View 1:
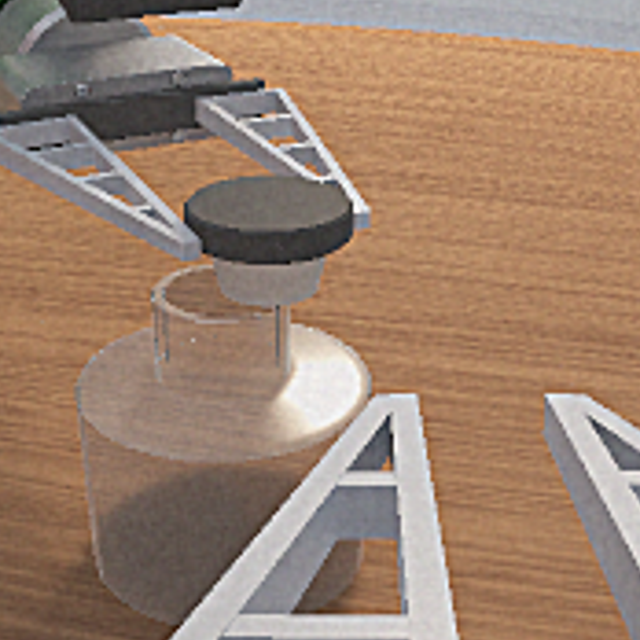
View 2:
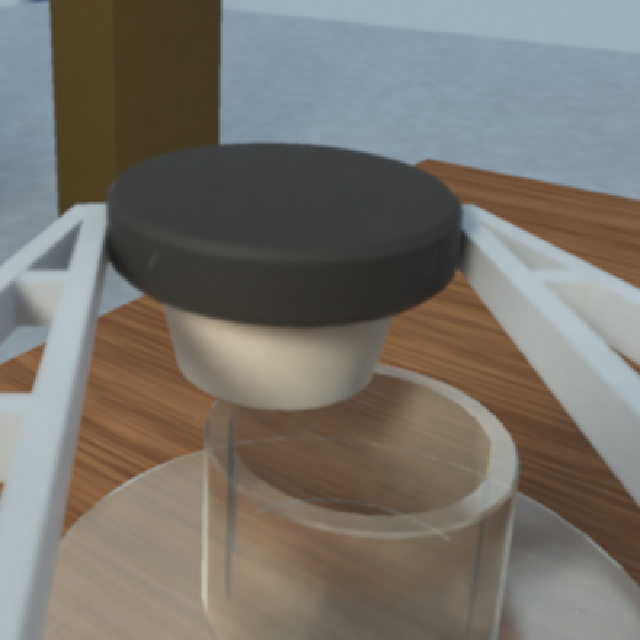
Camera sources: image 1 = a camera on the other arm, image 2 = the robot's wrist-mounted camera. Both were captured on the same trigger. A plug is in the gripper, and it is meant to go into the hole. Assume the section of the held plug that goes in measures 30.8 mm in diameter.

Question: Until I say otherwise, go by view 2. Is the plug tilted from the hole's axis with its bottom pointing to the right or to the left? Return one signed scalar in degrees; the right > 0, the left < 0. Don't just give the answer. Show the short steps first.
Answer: Bottom at [274, 357]
20 mm back along its center line: [280, 213]
If it were straight, that would be at [280, 213]
The difference has a component of 0.0 px to the right
At about 8.1 px/mm, that's 0.0 / 8.1 = 0.0 mm
Its upper end leans asin(0.0 / 20) = 0° that way
=> 0
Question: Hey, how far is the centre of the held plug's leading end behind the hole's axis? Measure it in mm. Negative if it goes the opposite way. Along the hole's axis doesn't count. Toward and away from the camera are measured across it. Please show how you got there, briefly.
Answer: View 2: bottom at [274, 357], hole at [357, 433]
View 1: bottom at [269, 285], hole at [220, 290]
Let g be the gap along the axis, d the offset away from view 2's camera, and s the offset to the right in view 2
s ≈ -10.8 mm
In view 2 it looks 8.3 mm out along the axis: 0.85 g + 0.53 d + 0.03 s = 8.3
In view 1 it looks 0.9 mm out along the axis: 0.91 g - 0.4 d - 0.09 s = 0.9
Solving: g = 4.1 mm, d = 9.6 mm
=> 9.6
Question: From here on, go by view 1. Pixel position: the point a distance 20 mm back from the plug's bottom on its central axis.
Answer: [268, 213]
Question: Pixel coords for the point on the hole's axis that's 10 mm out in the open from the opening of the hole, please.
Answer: [219, 255]
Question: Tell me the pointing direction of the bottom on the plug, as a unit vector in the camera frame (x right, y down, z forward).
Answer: [-0.03, 0.87, 0.49]
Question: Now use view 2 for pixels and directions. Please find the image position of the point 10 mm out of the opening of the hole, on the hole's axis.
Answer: [363, 359]
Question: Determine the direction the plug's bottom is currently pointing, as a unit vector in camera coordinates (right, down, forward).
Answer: [0.00, 0.95, 0.32]
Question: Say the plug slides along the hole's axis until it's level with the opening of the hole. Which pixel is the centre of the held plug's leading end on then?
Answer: [273, 385]
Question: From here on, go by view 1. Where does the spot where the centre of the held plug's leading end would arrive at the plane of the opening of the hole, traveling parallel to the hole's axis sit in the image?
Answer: [269, 299]
